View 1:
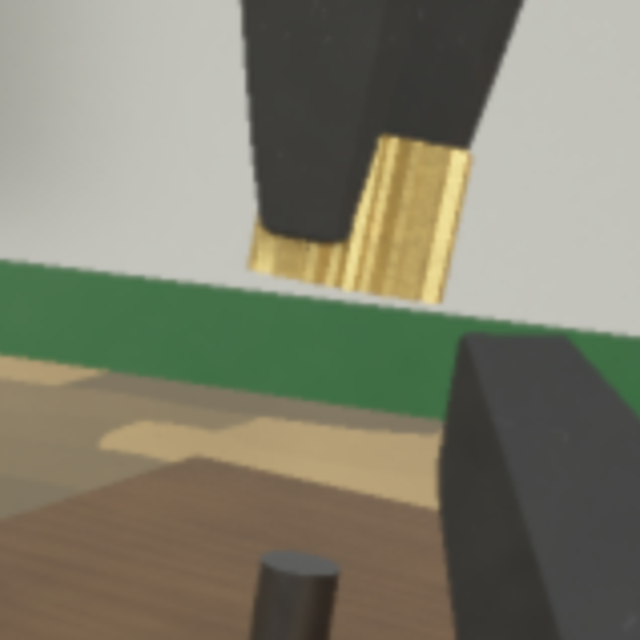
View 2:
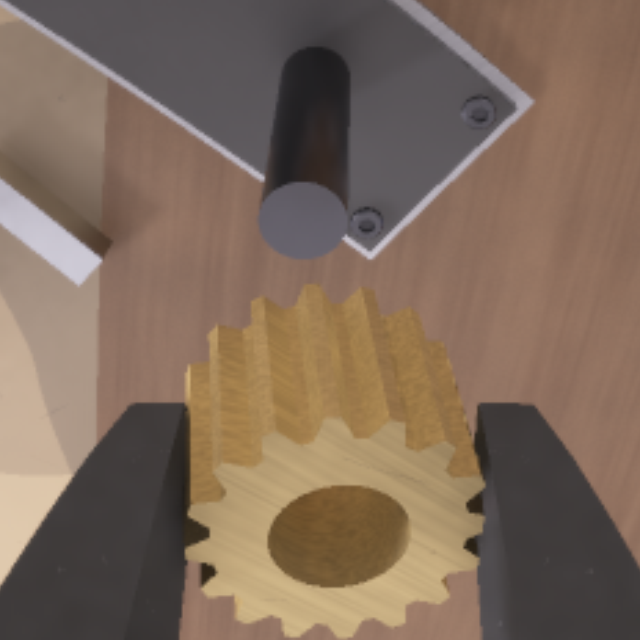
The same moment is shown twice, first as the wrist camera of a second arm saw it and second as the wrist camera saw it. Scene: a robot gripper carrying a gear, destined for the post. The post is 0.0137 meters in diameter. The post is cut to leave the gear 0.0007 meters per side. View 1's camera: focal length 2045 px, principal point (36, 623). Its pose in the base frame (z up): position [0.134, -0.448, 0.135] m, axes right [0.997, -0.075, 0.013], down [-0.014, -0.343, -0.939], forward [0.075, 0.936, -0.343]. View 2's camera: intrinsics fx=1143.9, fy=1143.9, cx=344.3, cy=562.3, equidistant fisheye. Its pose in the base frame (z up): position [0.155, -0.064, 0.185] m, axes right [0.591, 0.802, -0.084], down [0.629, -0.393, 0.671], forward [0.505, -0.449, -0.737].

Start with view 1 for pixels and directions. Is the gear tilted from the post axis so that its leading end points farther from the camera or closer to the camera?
closer

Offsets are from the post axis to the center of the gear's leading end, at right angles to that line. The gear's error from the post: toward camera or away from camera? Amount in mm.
Away from camera, 4 mm.

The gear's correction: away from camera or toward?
Toward the camera.

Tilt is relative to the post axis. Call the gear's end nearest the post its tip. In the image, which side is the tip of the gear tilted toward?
Left

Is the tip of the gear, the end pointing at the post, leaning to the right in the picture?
No
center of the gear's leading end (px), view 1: (343, 286)
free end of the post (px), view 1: (300, 563)
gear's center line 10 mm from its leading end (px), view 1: (356, 224)
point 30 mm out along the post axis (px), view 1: (326, 387)
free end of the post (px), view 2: (302, 221)
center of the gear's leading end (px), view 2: (319, 398)
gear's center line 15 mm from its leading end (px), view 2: (331, 481)
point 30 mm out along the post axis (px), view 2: (293, 331)
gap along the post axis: 46 mm
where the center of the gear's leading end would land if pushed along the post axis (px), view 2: (327, 214)
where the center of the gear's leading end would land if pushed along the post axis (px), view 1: (302, 557)

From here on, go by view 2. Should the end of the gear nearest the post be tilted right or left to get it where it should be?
right

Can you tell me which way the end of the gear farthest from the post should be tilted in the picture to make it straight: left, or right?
Left
